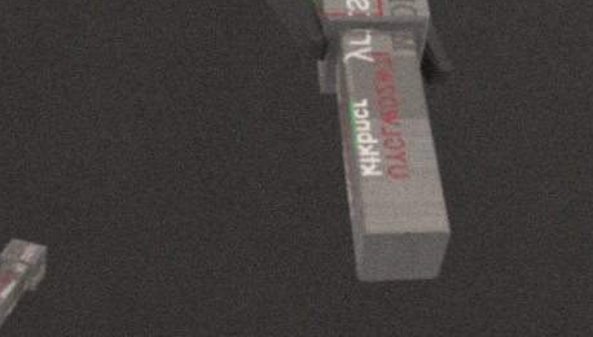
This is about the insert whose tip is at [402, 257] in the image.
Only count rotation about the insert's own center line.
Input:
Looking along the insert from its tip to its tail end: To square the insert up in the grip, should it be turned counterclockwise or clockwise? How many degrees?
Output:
Clockwise, 16°

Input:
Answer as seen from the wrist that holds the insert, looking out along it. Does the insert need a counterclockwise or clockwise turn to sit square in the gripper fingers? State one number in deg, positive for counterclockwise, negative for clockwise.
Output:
+16
